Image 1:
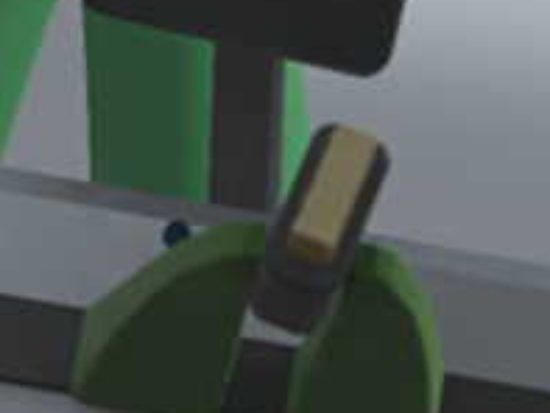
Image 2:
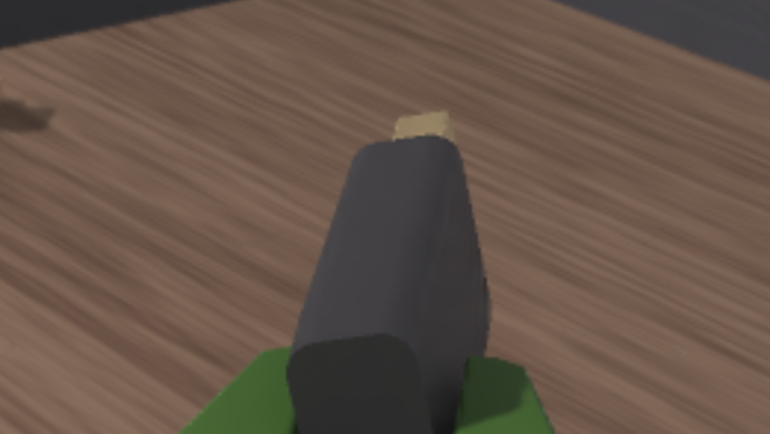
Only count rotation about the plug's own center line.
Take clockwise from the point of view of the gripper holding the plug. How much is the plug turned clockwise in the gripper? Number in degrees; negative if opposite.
-12

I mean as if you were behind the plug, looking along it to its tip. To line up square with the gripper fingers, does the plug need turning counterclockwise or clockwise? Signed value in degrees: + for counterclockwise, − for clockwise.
-12
